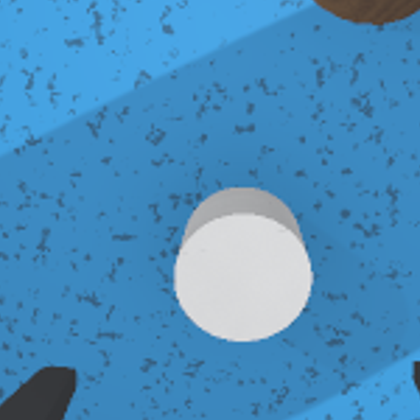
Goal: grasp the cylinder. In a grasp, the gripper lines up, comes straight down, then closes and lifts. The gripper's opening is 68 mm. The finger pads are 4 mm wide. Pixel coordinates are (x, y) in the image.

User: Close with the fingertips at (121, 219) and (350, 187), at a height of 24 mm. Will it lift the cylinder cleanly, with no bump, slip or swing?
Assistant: No.
